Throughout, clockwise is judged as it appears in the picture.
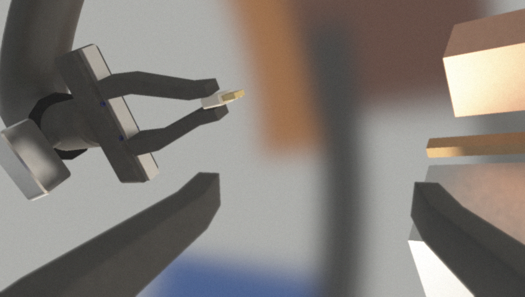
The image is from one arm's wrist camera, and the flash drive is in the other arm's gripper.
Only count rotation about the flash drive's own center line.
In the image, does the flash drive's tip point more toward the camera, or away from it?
toward
